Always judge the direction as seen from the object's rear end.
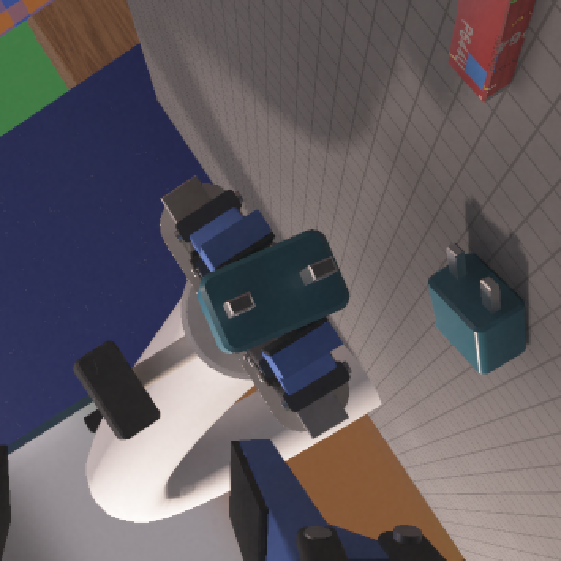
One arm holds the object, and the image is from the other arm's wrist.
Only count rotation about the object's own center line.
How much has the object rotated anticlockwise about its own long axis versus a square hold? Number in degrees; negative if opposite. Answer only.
9
